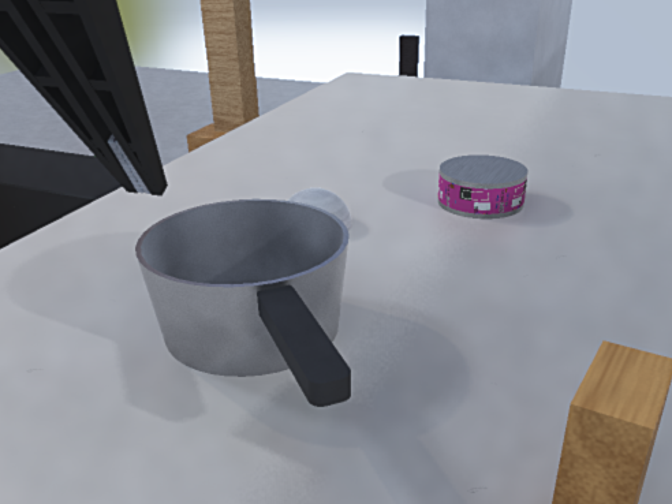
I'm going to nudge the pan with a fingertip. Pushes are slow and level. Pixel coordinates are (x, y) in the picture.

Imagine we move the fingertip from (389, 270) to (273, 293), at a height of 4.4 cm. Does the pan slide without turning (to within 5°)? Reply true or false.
false

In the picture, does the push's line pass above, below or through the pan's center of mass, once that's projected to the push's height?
Below it

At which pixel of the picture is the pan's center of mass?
(251, 297)

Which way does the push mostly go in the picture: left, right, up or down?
left
